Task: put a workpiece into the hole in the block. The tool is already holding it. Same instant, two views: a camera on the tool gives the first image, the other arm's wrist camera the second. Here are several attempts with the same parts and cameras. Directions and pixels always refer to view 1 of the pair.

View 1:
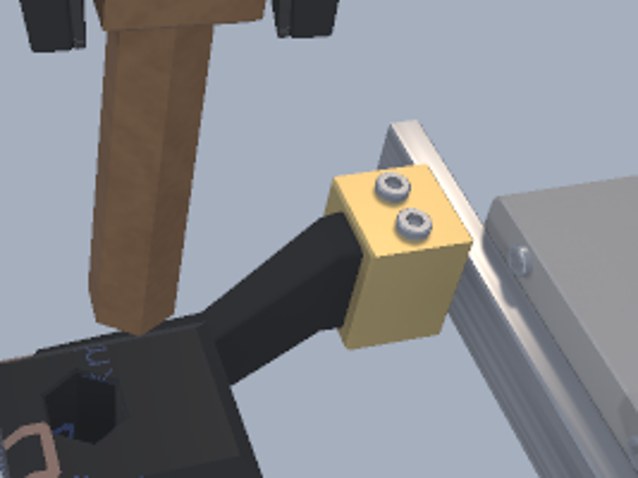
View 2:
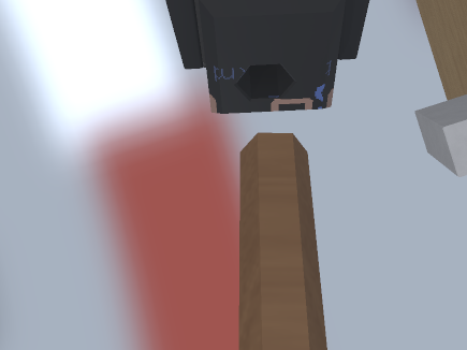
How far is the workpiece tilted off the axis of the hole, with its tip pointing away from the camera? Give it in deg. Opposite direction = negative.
-3.0

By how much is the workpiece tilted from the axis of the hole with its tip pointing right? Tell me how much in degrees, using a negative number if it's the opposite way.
-3.6

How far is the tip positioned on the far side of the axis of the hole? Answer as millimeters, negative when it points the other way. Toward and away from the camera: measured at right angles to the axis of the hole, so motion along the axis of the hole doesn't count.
1.2
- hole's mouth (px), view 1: [84, 405]
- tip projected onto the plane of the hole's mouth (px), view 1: [129, 397]
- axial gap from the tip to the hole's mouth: 19.8 mm

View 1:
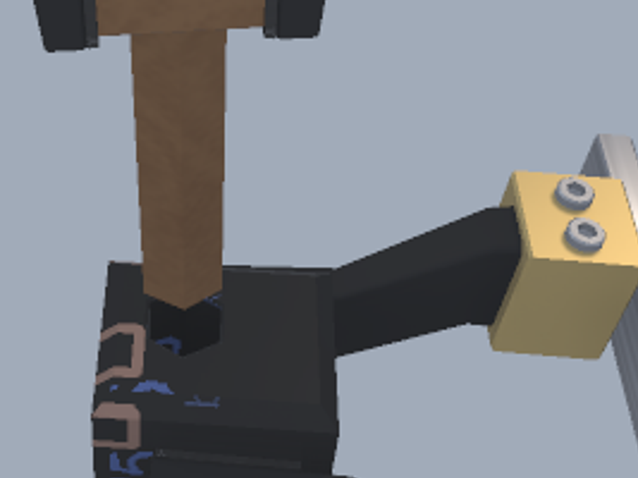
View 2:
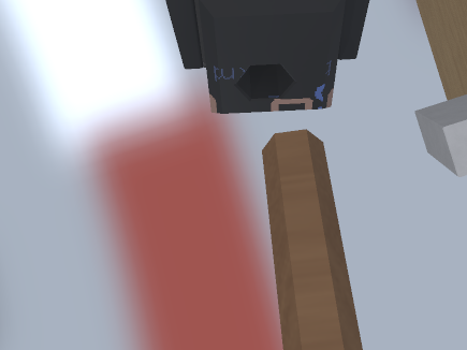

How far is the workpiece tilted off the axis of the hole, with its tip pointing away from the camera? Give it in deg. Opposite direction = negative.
1.7

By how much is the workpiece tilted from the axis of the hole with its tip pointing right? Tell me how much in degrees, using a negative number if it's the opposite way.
1.8

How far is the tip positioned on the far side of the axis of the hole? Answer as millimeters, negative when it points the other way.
-3.8
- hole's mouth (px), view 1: [184, 320]
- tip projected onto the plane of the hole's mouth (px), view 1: [179, 343]
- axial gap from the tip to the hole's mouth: 14.4 mm
